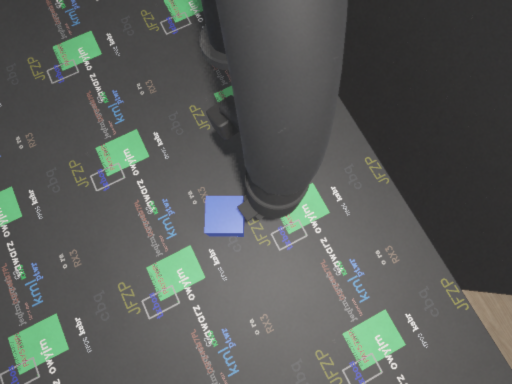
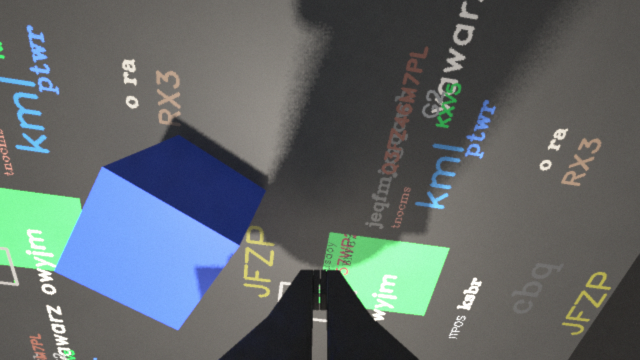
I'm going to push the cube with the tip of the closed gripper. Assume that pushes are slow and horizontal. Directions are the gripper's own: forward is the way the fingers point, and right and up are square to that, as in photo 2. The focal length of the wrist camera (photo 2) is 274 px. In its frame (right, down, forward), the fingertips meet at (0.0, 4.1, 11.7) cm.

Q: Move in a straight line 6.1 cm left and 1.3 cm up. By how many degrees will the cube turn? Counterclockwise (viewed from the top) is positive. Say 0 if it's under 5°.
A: -17

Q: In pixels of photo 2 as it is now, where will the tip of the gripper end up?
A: (169, 251)

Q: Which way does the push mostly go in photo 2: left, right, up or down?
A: left

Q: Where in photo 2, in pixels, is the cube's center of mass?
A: (178, 223)

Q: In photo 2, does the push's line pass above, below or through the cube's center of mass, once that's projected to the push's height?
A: Below it

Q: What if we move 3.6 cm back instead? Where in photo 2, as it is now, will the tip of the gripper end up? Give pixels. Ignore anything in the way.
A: (319, 357)

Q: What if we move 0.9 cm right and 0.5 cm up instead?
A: (341, 267)

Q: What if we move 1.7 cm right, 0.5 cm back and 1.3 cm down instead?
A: (358, 310)

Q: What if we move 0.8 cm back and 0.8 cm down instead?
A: (319, 306)

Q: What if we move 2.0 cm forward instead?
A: (320, 249)

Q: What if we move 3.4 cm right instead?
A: (400, 277)
